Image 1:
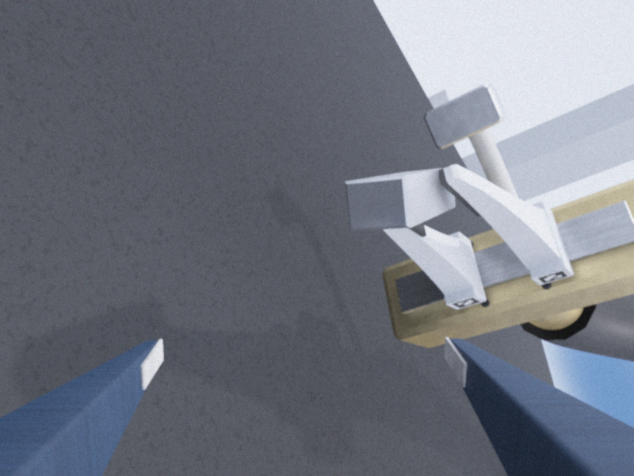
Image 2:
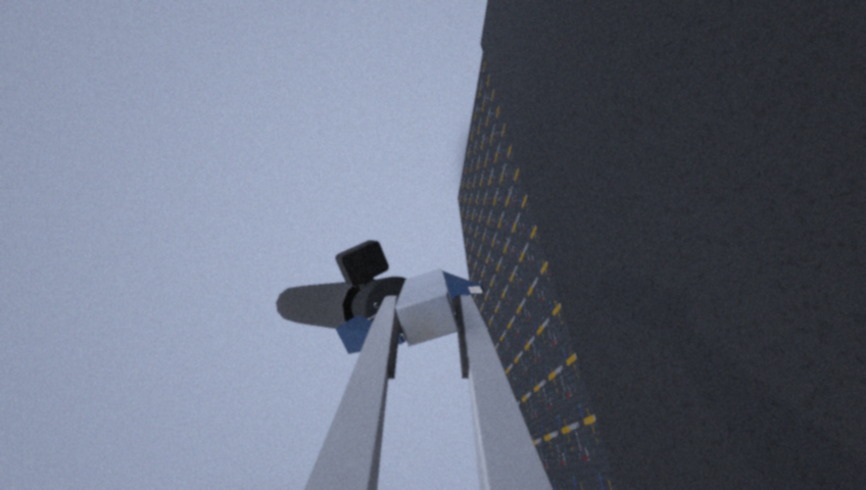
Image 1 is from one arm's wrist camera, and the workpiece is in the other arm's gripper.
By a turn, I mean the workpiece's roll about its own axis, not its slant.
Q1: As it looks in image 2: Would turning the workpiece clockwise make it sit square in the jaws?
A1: yes
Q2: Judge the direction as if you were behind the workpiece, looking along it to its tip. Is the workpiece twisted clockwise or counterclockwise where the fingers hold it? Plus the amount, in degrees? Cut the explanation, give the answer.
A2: counterclockwise, 18 degrees
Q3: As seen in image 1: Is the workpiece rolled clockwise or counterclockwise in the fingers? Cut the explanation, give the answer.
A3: clockwise
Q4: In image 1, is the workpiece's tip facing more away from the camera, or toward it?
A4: toward
